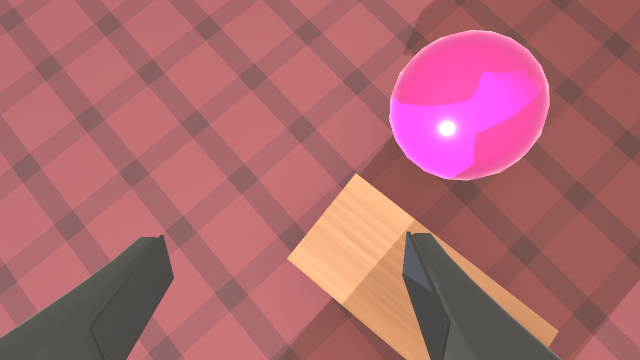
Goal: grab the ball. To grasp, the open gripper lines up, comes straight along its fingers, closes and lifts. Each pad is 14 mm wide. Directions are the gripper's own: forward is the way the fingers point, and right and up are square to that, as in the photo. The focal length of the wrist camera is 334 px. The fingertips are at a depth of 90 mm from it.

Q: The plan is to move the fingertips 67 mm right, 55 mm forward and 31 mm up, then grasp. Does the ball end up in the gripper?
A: Yes

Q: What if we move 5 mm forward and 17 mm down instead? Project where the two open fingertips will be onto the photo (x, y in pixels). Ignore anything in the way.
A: [187, 294] and [395, 291]

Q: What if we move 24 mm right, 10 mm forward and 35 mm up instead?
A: [251, 117] and [503, 112]

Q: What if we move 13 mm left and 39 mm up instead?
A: [77, 115] and [361, 110]

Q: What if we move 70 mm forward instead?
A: [232, 162] and [369, 160]

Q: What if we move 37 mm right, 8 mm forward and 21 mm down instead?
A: [311, 293] and [511, 291]
